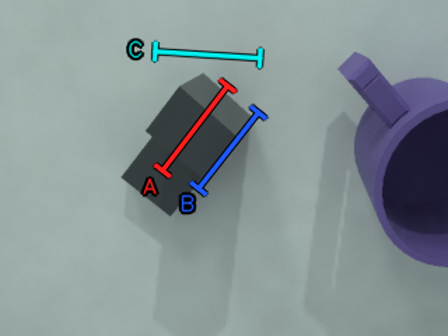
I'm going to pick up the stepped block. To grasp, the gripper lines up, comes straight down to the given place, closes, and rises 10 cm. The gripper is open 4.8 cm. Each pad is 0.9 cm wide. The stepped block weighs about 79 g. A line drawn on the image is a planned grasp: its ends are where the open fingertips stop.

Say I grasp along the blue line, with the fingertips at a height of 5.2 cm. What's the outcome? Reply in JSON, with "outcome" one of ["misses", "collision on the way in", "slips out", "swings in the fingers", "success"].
{"outcome": "success"}
